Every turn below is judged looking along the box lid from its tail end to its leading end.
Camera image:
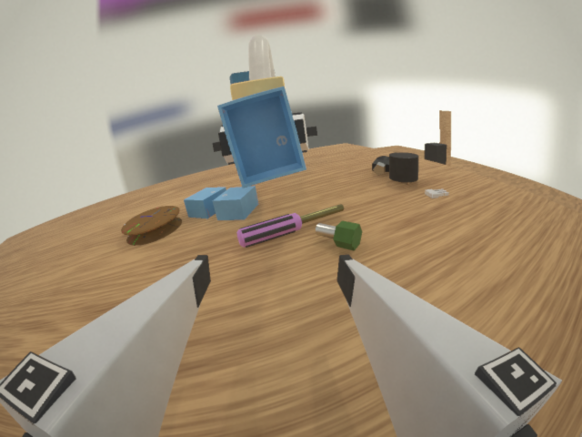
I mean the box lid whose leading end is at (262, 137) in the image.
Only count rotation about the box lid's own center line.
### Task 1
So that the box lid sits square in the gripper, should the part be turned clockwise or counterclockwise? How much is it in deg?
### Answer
7° counterclockwise
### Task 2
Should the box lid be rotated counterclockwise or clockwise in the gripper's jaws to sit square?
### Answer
Counterclockwise
